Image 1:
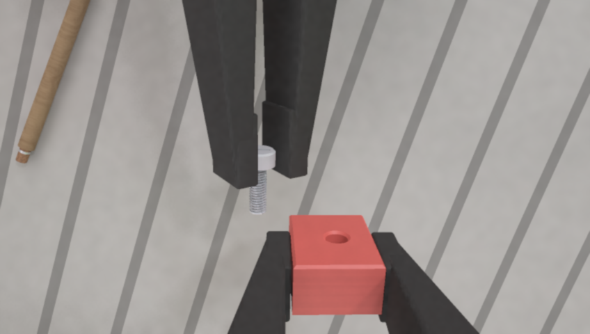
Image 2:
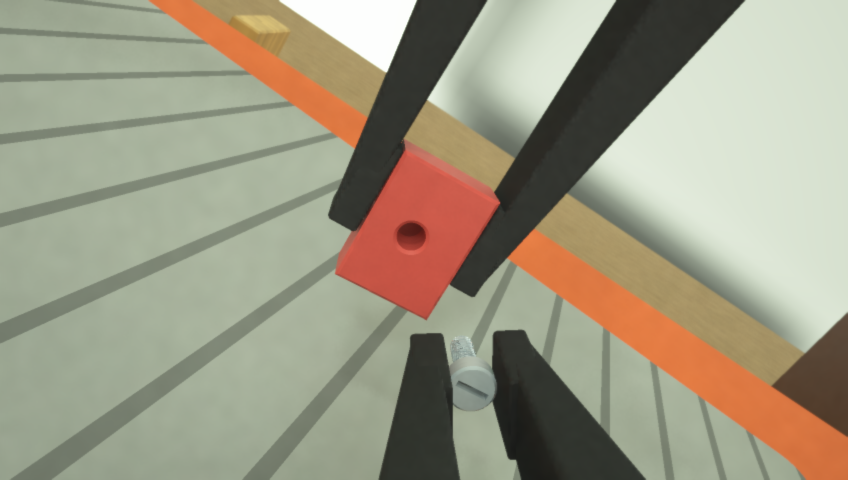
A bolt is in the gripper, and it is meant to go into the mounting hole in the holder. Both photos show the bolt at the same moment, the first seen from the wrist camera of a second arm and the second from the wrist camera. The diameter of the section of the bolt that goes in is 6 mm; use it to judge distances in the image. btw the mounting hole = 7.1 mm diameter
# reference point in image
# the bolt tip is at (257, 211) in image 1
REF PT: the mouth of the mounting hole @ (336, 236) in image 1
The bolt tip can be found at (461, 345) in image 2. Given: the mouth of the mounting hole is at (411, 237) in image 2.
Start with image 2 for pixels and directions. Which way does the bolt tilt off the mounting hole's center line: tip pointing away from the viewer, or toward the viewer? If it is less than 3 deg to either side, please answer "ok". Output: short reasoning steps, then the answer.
If it were straight, the bolt would be seen about 28° from end-on
It's seen about 26° from end-on
Its tail end leans 28 - 26 = 2° toward the viewer, so its tip points away from the viewer
Answer: ok

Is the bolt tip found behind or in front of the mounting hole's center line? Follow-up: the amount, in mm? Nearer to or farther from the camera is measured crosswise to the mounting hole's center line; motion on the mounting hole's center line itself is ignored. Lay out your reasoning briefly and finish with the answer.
Image 2: tip at (461, 345), mounting hole at (411, 237)
Image 1: tip at (257, 211), mounting hole at (336, 236)
Let g be the gap along the axis, d the offset away from image 2's camera, and s the offset to the right in image 2
s ≈ 7.4 mm
In image 2 it looks 28.7 mm out along the axis: 0.31 g + 0.95 d - 0.07 s = 28.7
In image 1 it looks 7.0 mm out along the axis: 0.89 g + 0.3 d - 0.34 s = 7.0
Solving: g = 0.4 mm, d = 30.6 mm
Answer: behind, 30.6 mm

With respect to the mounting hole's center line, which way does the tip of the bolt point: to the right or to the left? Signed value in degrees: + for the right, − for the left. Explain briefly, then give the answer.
Tip at (461, 345)
20 mm back along its center line: (470, 384)
If it were straight, that would be at (470, 386)
The difference has a component of 0.5 px to the right
At about 4.43 px/mm, that's 0.5 / 4.43 = 0.1 mm
Its tail end leans asin(0.1 / 20) = 0° that way
Answer: 0
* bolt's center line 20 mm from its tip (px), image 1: (258, 157)
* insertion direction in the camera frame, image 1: [-0.02, 0.95, 0.32]
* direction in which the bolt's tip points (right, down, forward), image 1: [-0.04, 0.94, 0.35]
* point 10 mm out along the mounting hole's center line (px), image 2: (412, 251)
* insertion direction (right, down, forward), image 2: [-0.06, -0.32, 0.95]
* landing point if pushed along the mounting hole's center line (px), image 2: (461, 344)
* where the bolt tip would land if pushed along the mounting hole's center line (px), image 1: (257, 212)
